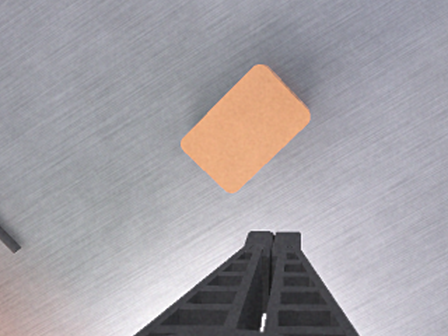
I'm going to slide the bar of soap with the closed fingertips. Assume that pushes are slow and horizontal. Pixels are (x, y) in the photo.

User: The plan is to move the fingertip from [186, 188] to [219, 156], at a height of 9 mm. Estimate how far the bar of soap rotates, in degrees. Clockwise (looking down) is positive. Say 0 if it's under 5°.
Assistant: 0
